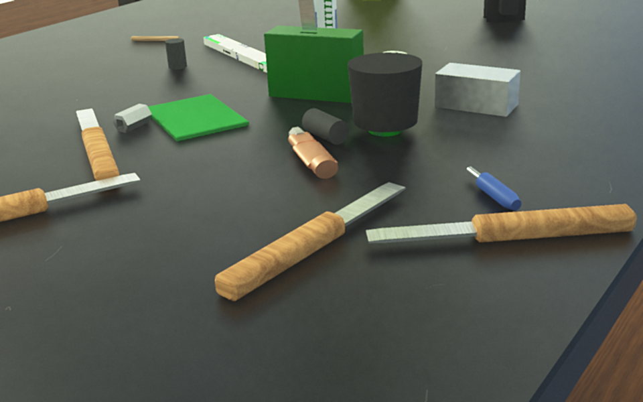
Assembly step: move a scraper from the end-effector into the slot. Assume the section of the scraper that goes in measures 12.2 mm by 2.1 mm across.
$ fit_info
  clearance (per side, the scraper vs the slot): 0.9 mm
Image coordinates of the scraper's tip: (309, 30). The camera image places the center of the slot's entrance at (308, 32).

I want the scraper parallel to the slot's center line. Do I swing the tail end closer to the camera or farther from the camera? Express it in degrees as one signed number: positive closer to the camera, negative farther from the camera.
-1
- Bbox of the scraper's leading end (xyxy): [302, 29, 316, 30]
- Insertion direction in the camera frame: [0.05, 0.90, 0.44]
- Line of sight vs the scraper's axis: 75°
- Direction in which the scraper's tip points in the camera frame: [0.11, 0.88, 0.45]
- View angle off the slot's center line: 76°
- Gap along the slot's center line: 3.4 mm
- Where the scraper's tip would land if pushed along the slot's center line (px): (309, 34)
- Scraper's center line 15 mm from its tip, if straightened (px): (308, 10)
